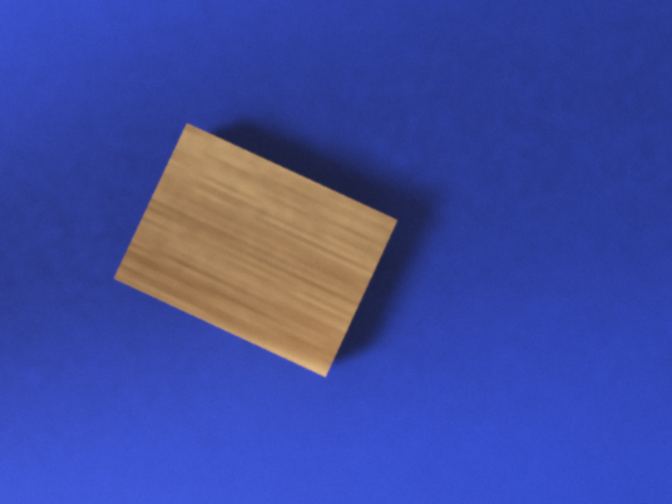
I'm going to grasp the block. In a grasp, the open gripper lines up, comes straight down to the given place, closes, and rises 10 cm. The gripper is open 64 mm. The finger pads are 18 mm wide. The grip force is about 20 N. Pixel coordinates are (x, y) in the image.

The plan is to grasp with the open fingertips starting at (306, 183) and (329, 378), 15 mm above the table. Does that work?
No.
